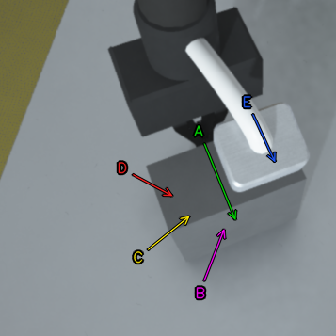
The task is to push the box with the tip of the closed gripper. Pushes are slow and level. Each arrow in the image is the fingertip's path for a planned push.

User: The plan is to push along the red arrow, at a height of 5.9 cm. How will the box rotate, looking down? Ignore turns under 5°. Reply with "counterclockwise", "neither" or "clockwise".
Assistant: counterclockwise
